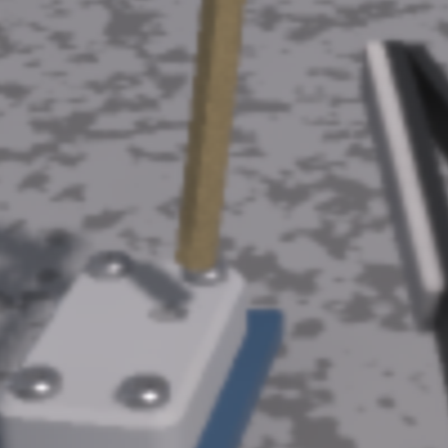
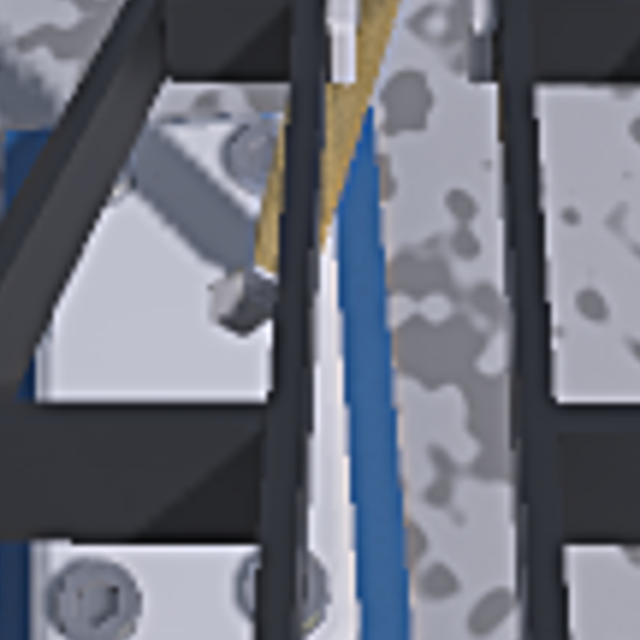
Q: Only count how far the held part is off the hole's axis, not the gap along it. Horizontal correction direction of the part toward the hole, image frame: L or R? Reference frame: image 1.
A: L
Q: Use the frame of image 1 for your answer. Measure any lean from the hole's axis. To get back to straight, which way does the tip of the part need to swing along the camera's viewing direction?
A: Toward the camera
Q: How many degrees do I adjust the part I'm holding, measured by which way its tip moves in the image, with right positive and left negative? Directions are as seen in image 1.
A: 8°
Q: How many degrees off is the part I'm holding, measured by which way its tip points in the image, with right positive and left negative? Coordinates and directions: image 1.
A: -8°
